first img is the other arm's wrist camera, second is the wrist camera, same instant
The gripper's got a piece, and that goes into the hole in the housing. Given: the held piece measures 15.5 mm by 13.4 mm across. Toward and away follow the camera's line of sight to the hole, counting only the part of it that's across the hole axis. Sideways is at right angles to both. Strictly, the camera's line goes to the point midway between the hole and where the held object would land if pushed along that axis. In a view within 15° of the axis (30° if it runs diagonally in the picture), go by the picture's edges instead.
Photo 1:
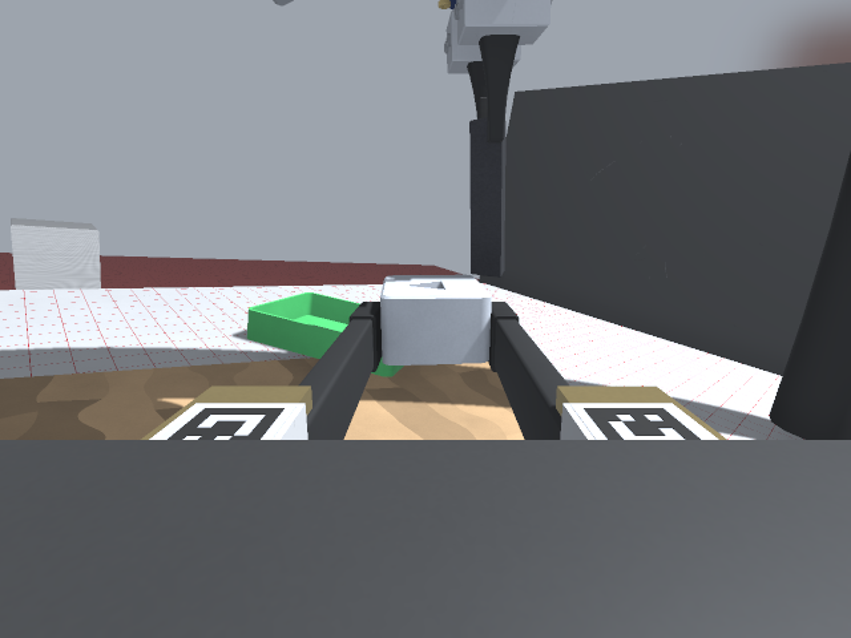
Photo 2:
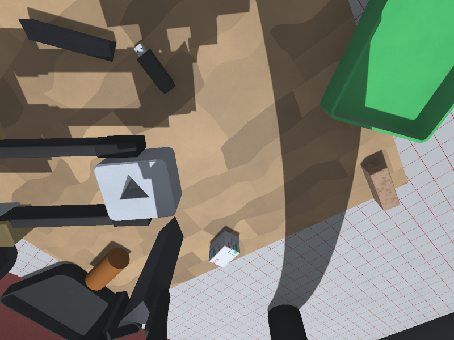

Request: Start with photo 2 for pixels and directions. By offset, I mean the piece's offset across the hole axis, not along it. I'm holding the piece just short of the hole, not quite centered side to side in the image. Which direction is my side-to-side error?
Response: Rightward.
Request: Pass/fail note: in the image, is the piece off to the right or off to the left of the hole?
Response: Off to the right
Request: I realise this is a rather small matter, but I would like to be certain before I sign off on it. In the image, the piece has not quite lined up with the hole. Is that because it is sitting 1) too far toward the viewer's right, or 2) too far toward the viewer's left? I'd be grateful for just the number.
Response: 1
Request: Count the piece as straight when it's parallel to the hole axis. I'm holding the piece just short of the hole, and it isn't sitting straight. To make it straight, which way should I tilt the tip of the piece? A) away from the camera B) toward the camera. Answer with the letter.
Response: B
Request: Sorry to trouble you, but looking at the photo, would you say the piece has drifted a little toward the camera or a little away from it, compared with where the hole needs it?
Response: away
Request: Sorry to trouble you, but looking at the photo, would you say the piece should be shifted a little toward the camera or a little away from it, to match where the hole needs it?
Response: toward
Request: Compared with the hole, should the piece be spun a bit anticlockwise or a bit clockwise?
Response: anticlockwise
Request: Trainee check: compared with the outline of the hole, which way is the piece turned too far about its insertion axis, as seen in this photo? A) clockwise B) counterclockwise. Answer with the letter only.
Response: A
